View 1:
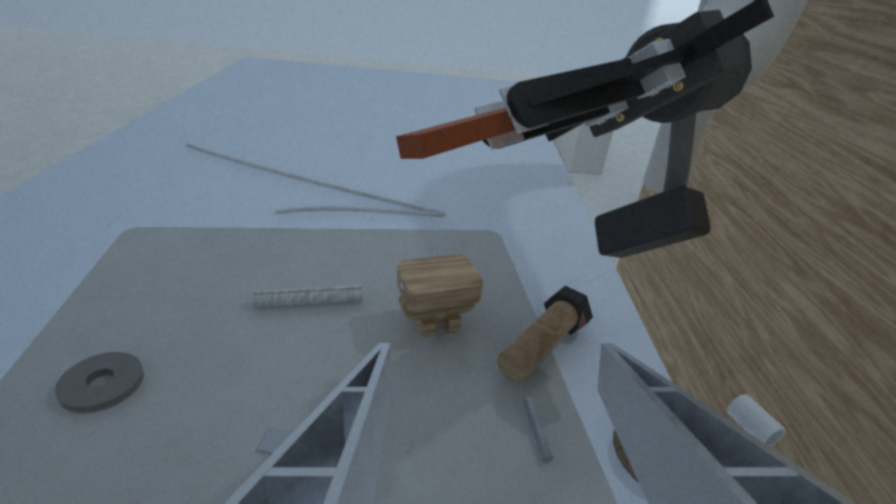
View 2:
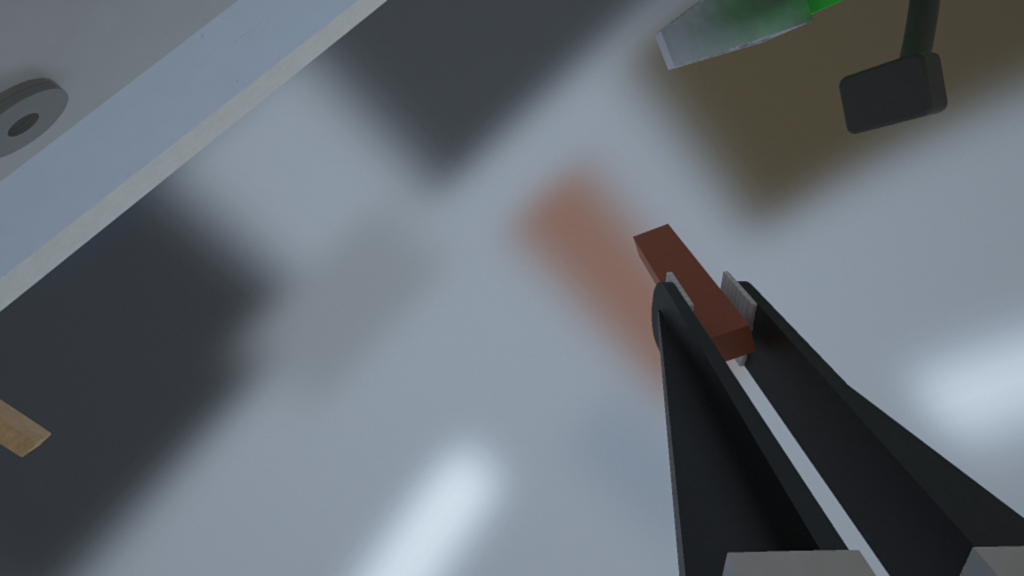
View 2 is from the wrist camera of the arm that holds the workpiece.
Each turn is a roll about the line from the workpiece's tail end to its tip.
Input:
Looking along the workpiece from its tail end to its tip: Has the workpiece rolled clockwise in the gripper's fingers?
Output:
No
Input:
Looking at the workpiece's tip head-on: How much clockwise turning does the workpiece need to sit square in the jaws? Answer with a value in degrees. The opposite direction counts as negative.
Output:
-22
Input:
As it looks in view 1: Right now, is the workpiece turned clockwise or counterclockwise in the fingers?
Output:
Clockwise
